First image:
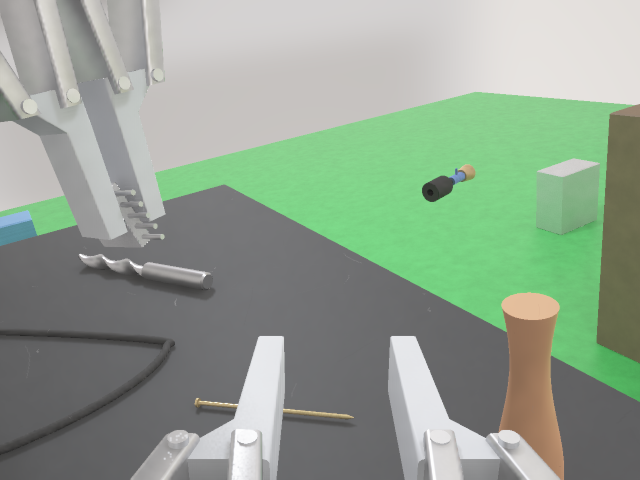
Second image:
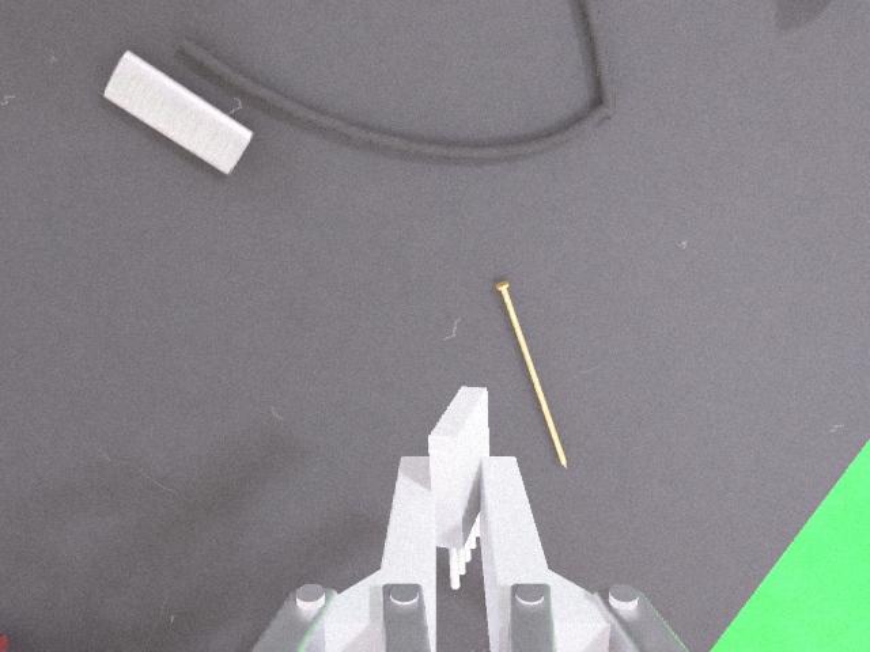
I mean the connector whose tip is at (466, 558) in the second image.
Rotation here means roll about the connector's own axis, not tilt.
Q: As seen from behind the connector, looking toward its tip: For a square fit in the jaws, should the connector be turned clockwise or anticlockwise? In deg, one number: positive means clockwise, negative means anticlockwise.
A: -16.0
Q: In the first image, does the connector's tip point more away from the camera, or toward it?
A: Toward
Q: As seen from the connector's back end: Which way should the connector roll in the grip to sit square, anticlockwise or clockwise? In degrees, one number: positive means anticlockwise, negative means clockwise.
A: 16.0
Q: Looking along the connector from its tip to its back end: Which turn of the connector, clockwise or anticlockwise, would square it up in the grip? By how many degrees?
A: Clockwise, 16.0 deg
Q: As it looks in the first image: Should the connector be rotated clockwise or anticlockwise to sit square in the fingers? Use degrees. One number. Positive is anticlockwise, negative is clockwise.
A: -16.0
